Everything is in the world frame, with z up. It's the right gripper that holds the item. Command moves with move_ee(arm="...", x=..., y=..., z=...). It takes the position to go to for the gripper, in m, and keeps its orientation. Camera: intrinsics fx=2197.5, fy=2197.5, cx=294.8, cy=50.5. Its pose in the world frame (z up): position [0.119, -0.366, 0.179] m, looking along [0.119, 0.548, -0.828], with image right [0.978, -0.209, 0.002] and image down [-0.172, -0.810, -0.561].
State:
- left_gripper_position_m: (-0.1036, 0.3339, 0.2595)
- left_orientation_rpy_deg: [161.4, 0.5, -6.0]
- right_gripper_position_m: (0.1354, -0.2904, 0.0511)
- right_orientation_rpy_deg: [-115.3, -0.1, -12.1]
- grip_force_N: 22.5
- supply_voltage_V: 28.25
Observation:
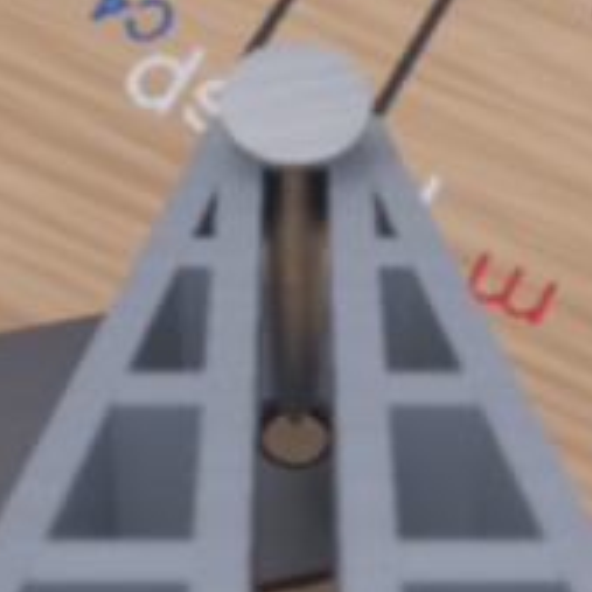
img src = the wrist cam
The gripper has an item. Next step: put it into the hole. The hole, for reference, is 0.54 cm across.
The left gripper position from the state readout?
(-0.1036, 0.3339, 0.2595)

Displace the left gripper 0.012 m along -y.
move_ee(arm="left", x=-0.1036, y=0.3219, z=0.2595)
